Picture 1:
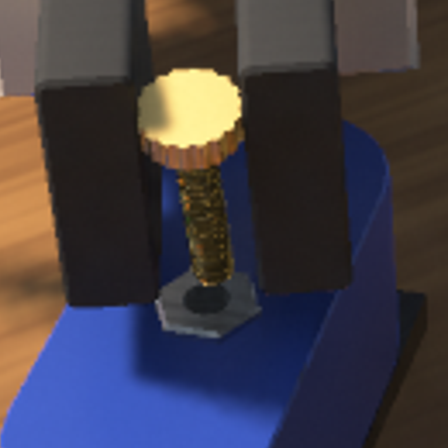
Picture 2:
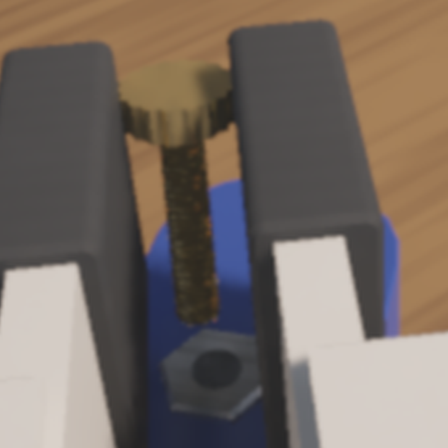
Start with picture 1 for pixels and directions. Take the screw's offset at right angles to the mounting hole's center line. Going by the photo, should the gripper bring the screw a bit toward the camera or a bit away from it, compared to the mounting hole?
A bit away from the camera, 2.0 mm.
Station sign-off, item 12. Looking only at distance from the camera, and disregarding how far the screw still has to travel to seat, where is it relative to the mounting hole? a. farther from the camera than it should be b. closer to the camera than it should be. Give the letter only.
b
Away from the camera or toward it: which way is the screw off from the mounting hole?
toward
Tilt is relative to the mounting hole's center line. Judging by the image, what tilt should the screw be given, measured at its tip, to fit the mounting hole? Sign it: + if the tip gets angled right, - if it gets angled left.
-2°
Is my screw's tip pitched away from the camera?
Yes.
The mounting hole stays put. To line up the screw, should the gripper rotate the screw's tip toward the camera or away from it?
Rotate the tip 9° toward the camera.
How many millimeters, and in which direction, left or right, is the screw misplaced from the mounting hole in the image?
0.9 mm, right
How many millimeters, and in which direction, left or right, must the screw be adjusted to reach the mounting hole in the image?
0.9 mm, left
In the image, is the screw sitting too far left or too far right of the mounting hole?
Right
